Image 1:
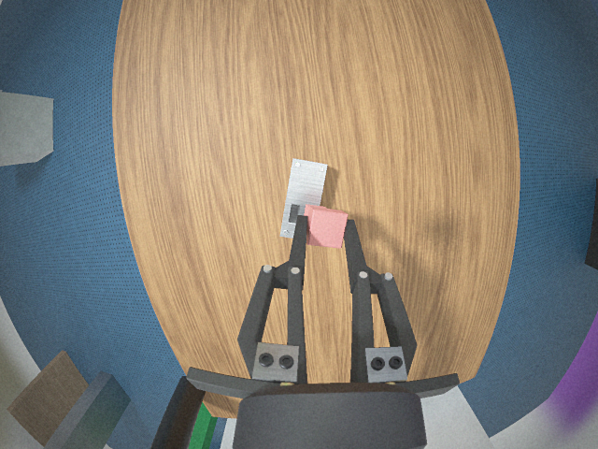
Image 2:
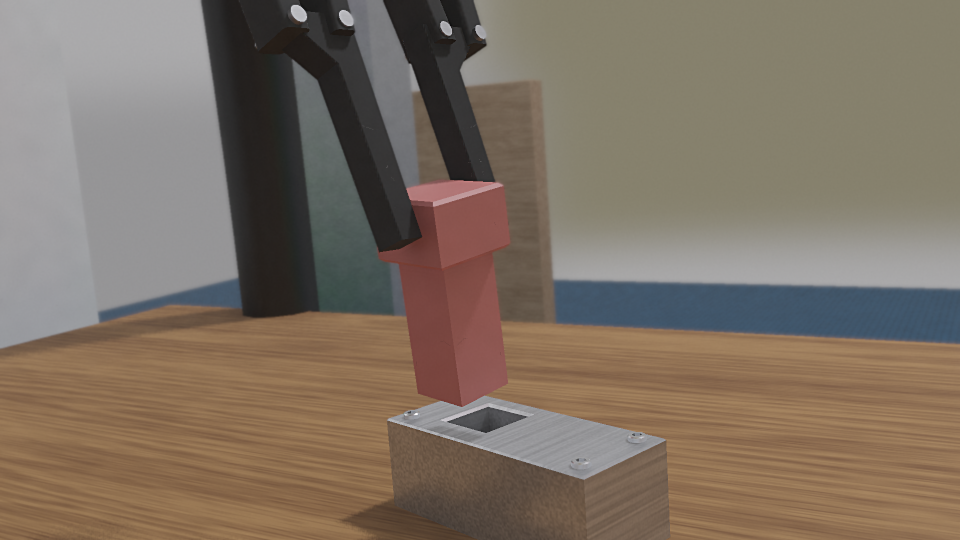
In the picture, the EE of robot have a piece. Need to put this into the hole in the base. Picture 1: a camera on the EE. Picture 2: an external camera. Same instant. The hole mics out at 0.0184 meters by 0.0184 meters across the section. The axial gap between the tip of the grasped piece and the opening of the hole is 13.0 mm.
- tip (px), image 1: (313, 215)
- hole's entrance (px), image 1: (299, 215)
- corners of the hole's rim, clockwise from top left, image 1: (291, 204), (310, 207), (306, 225), (288, 222)
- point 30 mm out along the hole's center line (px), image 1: (298, 222)
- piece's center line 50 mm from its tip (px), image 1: (325, 227)
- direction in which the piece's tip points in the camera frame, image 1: [-0.14, -0.20, 0.97]
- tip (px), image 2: (463, 388)
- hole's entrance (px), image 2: (487, 417)
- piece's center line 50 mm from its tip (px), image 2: (439, 216)
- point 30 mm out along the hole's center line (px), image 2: (480, 319)
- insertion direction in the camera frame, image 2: [0.07, 0.99, 0.15]
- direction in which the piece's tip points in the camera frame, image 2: [0.12, 0.96, 0.26]
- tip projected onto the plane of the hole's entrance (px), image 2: (466, 432)
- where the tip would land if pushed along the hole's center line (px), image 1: (313, 212)
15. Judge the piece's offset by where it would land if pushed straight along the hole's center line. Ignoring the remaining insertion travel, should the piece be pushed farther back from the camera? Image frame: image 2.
Yes.
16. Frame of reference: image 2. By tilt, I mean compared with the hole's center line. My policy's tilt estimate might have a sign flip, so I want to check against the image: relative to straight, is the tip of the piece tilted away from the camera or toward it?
The tip is tilted away from the camera.
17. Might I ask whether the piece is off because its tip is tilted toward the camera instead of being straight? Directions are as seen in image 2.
No
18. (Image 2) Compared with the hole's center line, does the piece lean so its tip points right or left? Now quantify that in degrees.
right, 3°
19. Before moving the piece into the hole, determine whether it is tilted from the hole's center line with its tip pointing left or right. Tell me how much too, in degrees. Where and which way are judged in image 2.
right, 3°
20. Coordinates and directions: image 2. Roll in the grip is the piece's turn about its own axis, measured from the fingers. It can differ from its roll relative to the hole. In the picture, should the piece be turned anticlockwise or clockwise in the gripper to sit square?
anticlockwise
